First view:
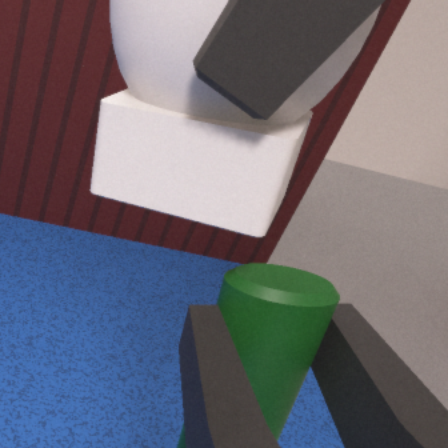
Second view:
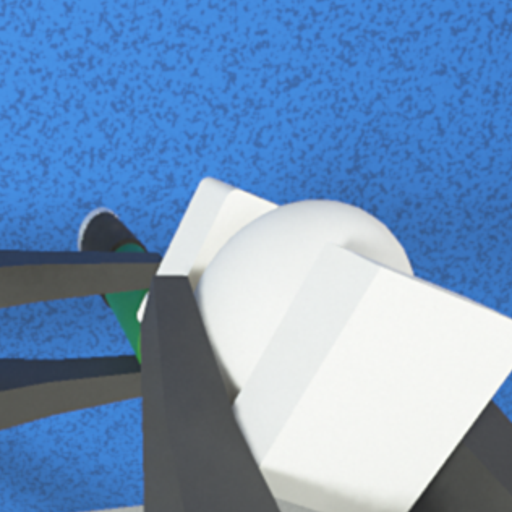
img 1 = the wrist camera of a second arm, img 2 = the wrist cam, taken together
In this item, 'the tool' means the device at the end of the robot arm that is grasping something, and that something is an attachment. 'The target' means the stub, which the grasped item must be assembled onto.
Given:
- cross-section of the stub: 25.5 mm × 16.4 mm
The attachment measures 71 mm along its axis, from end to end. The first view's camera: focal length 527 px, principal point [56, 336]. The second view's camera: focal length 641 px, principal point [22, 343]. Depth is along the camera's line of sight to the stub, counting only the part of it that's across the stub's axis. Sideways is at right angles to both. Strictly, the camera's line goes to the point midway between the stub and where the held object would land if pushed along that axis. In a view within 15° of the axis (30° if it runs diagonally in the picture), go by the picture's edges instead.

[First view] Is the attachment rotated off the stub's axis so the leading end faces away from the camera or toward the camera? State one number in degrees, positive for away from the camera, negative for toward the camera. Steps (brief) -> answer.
Leading end at [189, 194]
20 mm back along its center line: [211, 98]
If it were straight, that would be at [209, 98]
The difference has a component of 0.3 px away from the camera
At about 1.21 px/mm, that's 0.3 / 1.21 = 0.2 mm
Its back end leans asin(0.2 / 20) = 1° that way, so its leading end points toward the camera
So: -1
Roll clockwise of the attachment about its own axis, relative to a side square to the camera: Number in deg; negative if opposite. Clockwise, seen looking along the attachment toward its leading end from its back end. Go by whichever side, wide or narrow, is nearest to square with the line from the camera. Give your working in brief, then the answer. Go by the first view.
Across its leading end, its midline runs from [112, 175] to [274, 215]
Square to the camera, that would run from [107, 180] to [275, 209]
So it's rolled about 12° clockwise
So: 12
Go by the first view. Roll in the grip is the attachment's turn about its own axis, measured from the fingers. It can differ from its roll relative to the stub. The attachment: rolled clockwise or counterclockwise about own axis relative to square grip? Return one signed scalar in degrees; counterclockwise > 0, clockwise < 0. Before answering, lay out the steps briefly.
Across its leading end, its midline runs from [112, 175] to [274, 215]
Square in the fingers, that would run from [105, 184] to [274, 205]
So it's rolled about 20° clockwise
So: -20
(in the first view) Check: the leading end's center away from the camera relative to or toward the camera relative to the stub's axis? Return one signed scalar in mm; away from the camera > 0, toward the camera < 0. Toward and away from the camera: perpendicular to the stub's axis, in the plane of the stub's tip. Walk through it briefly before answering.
The first view: leading end at [189, 194], stub at [283, 277]
The second view: leading end at [220, 270], stub at [169, 340]
Let g be the gap along the axis, d the offset away from the first view's camera, and s the offset to the right in the first view
s ≈ -24.4 mm
In the first view it looks 12.2 mm out along the axis: 0.9 g + 0.44 d + 0.05 s = 12.2
In the second view it looks 19.2 mm across the axis (right is positive): 0.63 d - 0.78 s = 19.2
Solving: g = 14.8 mm, d = 0.3 mm
So: 0.3
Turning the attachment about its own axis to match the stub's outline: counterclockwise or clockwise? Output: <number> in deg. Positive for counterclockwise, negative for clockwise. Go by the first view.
13
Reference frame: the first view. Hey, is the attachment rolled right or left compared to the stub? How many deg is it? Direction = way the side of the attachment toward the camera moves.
Left, 13°
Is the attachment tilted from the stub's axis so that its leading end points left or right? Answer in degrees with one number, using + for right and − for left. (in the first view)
-1
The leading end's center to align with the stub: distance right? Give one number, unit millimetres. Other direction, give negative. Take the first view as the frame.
24.4
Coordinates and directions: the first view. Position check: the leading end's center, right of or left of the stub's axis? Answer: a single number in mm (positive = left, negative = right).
24.4
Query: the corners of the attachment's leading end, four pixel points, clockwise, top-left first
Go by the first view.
[86, 193], [133, 160], [284, 195], [263, 240]
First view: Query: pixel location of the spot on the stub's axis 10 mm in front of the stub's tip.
[297, 237]
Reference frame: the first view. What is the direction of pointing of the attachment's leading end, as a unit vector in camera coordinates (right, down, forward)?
[-0.08, 0.80, 0.59]
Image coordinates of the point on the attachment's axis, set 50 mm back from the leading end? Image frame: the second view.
[315, 352]
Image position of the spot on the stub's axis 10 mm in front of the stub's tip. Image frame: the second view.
[179, 353]
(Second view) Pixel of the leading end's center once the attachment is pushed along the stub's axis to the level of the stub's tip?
[202, 255]
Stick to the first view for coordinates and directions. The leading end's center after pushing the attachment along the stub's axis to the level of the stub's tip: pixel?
[176, 254]
